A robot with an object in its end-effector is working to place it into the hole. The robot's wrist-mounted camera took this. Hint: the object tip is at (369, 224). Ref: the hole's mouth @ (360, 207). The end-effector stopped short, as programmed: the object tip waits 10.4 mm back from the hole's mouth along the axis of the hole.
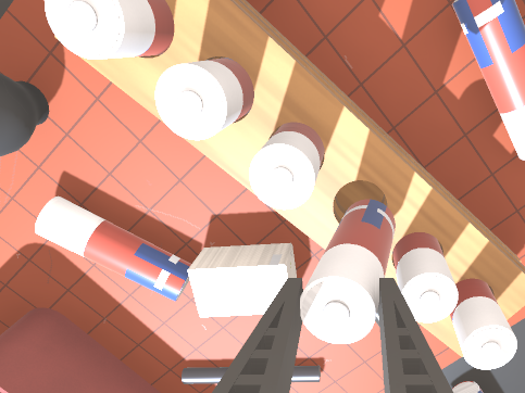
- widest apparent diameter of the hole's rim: 54 px
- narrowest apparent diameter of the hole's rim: 53 px
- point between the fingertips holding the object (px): (341, 294)
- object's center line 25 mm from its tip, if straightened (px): (370, 249)
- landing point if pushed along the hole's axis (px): (368, 216)
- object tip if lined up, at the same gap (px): (360, 215)
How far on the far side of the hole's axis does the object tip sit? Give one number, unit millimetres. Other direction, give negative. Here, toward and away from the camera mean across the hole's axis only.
+4
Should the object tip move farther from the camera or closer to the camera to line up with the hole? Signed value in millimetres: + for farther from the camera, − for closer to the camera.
-4
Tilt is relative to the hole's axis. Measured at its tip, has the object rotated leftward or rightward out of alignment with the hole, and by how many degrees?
Rightward, 8°
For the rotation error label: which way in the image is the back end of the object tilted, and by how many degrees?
Left, 8°
